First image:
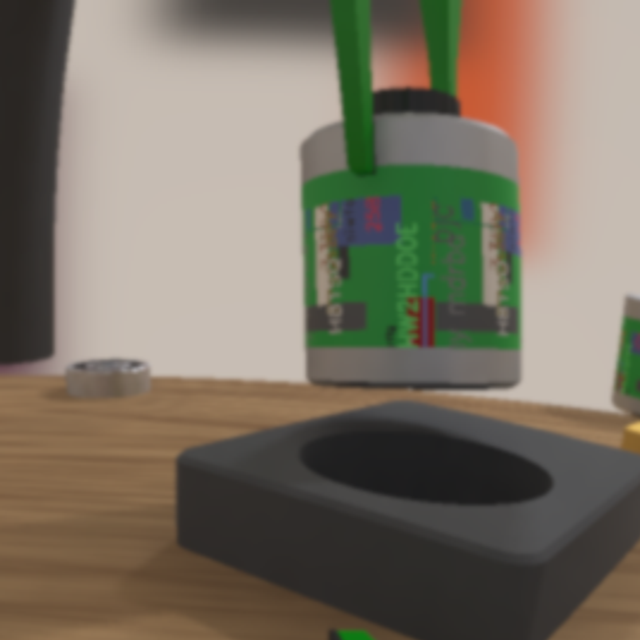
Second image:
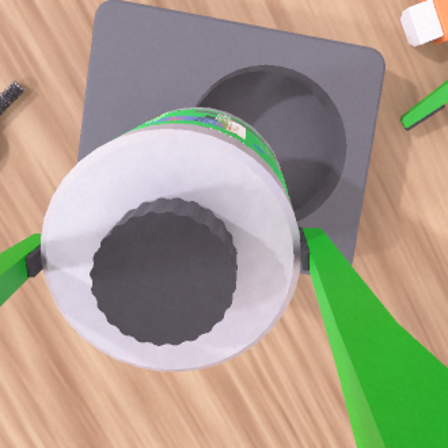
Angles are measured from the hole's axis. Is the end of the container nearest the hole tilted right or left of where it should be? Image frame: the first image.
right
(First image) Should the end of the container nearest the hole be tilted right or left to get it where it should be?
left
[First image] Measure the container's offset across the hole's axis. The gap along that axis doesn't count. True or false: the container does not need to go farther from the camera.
True
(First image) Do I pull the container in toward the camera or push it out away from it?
Pull it in toward the camera, 30.1 mm.
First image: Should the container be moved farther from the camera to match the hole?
No
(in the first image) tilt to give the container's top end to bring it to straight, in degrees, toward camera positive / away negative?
+6°
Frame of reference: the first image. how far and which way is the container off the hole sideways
5.6 mm left
